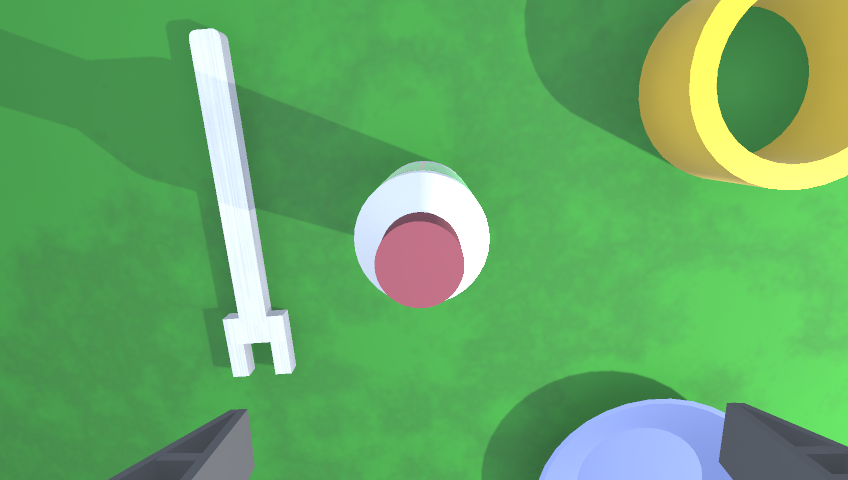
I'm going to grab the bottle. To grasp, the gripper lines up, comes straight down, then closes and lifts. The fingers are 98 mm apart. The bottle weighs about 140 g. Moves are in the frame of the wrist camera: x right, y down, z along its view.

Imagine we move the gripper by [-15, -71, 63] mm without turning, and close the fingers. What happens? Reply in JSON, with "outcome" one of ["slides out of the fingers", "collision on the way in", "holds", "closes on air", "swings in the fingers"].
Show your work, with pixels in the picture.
Open fingertips: [276, 156] and [557, 149]
Their height above the table: 91 mm
Way in: clear.
Between the pads: nothing. They close 8 mm to the side of it.
Answer: {"outcome": "closes on air"}

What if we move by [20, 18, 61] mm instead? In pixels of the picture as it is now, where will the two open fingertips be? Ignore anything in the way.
[377, 412] and [665, 409]
